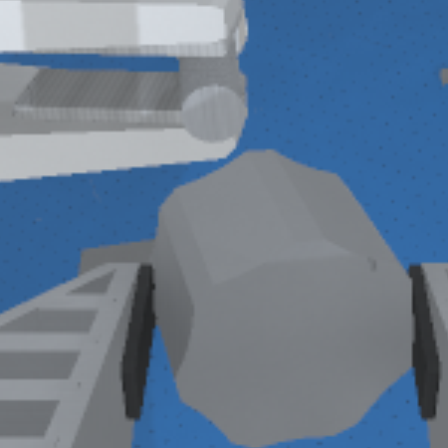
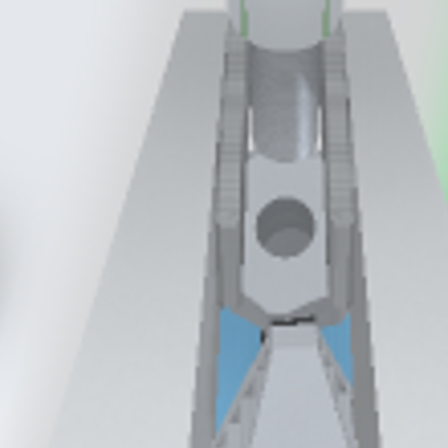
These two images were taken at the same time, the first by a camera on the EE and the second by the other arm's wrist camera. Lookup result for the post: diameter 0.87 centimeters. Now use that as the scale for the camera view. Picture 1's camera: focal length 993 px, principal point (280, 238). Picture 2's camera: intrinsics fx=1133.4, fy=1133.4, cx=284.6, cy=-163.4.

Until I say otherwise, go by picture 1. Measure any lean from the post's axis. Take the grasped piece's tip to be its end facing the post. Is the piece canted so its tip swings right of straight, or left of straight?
Left
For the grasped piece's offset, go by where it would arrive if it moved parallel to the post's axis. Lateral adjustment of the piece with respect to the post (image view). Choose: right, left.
Left
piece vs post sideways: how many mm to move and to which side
3 mm, left
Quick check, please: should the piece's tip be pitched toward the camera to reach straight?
Yes
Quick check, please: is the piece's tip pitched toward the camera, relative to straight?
No
